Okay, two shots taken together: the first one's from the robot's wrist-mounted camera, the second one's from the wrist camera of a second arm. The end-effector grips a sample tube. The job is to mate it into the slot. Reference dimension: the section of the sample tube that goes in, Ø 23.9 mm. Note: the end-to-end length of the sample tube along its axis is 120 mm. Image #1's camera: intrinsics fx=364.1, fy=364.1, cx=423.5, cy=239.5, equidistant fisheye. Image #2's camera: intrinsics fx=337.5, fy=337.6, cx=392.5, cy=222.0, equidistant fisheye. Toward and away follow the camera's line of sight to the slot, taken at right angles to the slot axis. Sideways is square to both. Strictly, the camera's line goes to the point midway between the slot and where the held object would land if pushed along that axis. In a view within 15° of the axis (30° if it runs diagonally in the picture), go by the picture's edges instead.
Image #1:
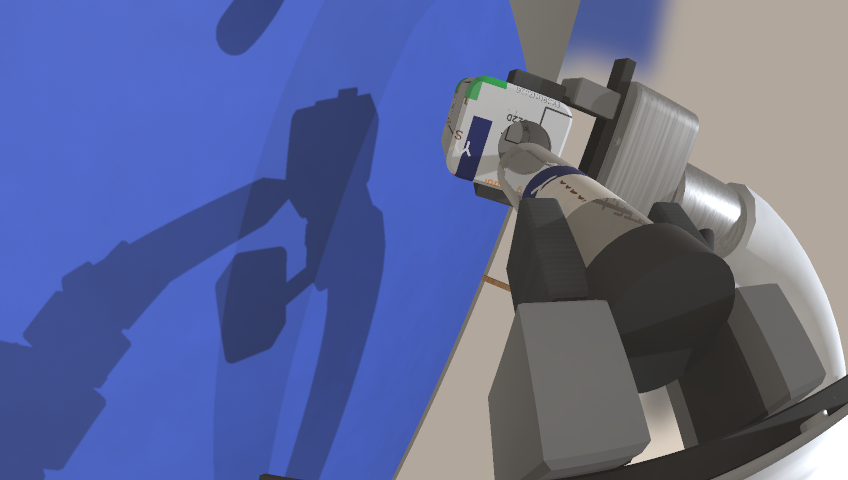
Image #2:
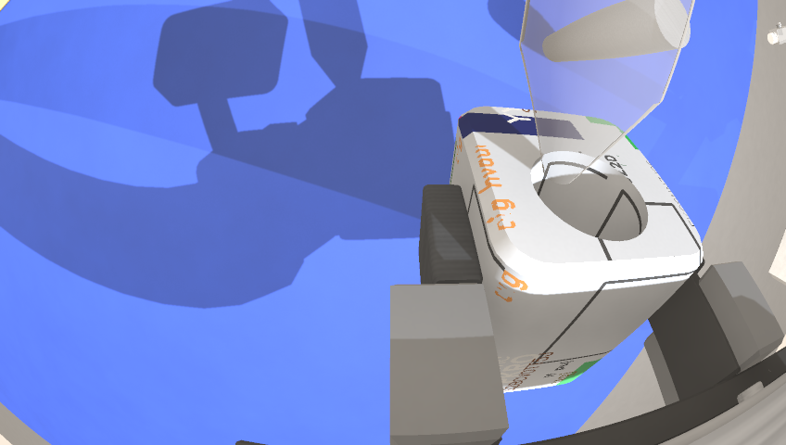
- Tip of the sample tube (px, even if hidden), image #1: (514, 160)
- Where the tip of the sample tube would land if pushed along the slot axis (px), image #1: (514, 160)
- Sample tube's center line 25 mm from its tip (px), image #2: (598, 44)
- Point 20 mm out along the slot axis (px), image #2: (631, 95)
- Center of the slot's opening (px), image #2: (592, 190)
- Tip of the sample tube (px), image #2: (557, 173)
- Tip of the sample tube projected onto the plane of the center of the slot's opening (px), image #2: (556, 178)
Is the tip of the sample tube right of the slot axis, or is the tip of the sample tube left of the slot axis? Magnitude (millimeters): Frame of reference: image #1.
Left, 5 mm
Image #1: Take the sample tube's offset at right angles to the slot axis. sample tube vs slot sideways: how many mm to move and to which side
5 mm, right
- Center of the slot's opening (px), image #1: (525, 148)
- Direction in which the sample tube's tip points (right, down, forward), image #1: [0.01, -0.42, 0.91]
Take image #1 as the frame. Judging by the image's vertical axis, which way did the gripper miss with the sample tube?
Down
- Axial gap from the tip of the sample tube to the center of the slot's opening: 1 mm
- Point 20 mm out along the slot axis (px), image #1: (537, 157)
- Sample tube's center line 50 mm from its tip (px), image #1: (549, 194)
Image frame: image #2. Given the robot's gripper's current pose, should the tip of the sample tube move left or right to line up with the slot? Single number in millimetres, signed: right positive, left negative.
7
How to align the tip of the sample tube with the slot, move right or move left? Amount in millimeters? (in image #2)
Right, 7 mm
